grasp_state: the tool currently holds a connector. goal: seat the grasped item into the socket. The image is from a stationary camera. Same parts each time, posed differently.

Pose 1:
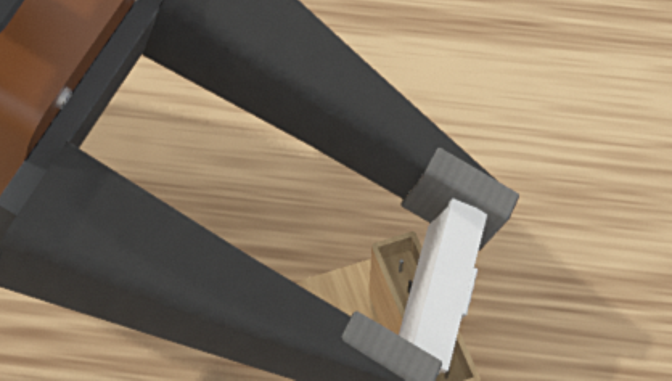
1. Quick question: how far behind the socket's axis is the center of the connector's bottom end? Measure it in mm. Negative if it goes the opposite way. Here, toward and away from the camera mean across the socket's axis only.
-0.1

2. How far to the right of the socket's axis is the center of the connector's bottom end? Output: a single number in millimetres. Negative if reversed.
-0.1

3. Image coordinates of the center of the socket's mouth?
(424, 310)

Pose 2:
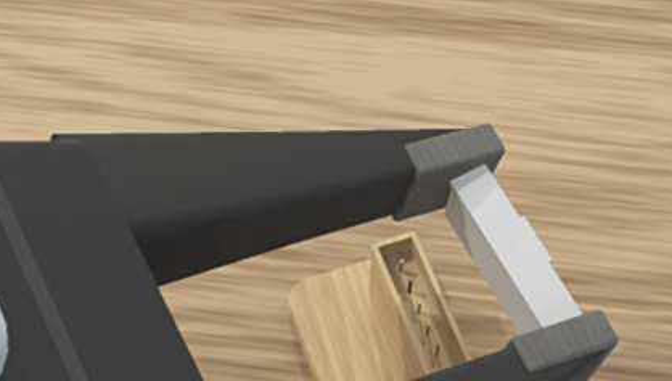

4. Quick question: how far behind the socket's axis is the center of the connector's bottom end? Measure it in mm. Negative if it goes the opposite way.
-2.9

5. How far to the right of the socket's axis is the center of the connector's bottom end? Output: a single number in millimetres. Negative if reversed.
17.1

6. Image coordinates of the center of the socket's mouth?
(424, 310)

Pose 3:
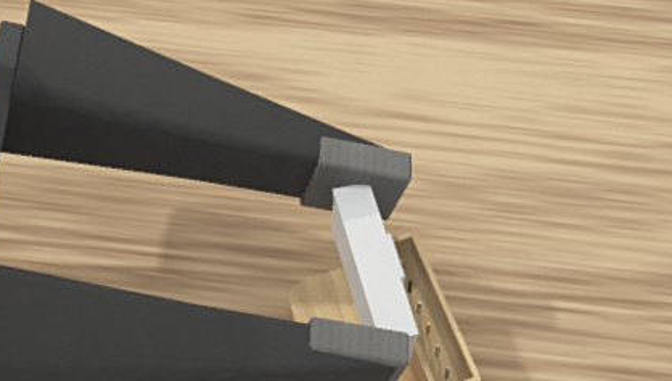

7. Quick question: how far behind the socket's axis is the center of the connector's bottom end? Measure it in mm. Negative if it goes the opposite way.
1.4

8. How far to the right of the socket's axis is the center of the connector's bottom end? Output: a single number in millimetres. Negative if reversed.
-13.5

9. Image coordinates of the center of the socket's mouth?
(424, 310)

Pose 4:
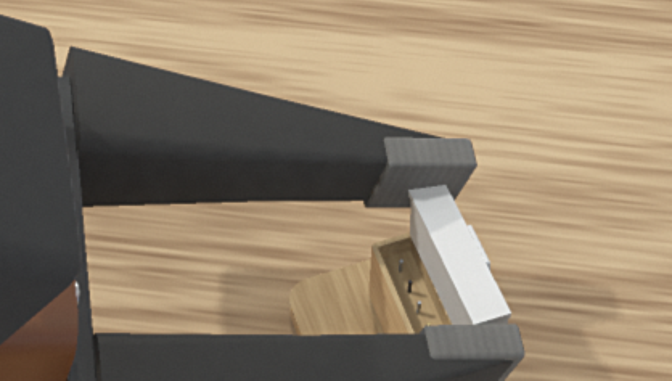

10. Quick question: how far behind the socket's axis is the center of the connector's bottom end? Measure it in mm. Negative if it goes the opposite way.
4.5

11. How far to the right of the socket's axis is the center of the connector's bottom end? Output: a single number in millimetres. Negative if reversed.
6.9

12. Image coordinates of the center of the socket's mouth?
(424, 310)

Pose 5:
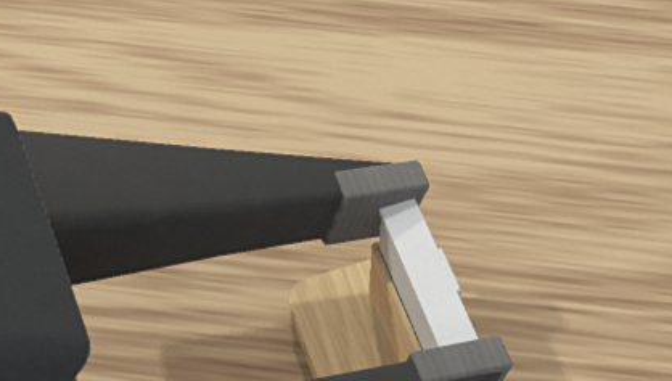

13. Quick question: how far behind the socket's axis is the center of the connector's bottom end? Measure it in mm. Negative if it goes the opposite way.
0.0

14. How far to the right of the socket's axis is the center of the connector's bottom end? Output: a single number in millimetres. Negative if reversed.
0.0

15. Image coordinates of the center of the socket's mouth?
(424, 310)

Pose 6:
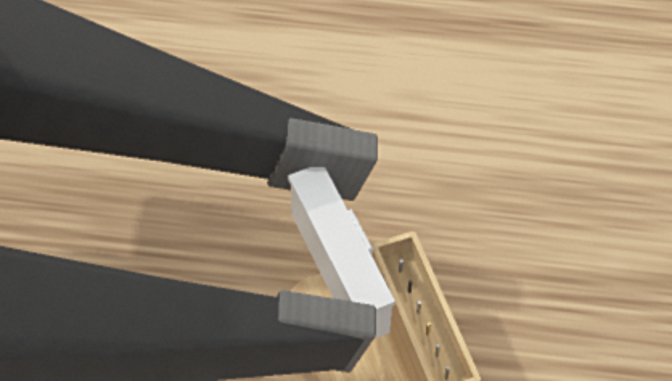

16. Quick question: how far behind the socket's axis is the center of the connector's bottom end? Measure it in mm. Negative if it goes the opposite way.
7.0

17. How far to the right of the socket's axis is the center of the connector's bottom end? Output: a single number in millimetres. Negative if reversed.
-21.2

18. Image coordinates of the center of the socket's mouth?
(424, 310)

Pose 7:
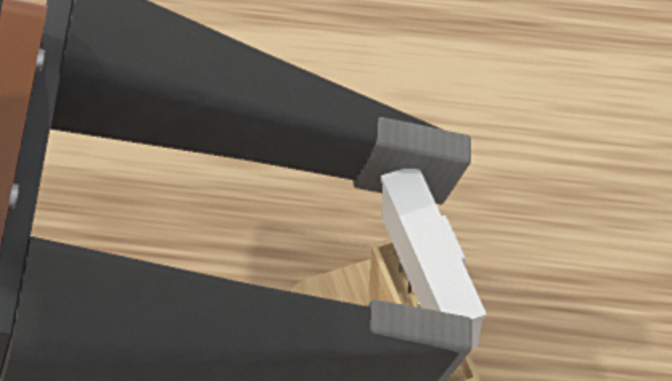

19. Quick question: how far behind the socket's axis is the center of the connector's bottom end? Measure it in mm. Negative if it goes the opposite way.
0.1

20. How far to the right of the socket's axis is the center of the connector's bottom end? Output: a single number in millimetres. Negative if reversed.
-0.1

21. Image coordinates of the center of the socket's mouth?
(424, 310)

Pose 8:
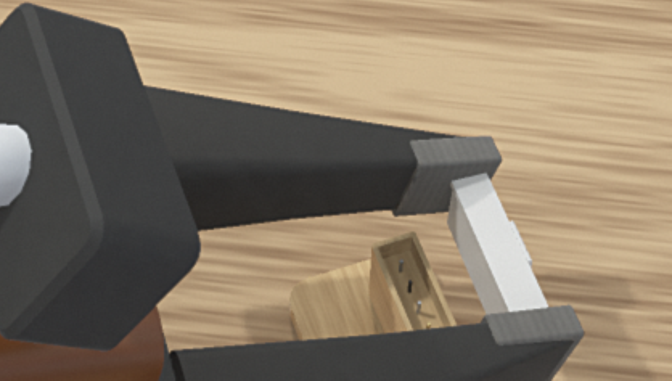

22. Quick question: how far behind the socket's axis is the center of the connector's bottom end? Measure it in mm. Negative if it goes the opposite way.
8.8

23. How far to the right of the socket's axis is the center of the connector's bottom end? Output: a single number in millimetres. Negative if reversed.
14.9

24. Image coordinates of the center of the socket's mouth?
(424, 310)
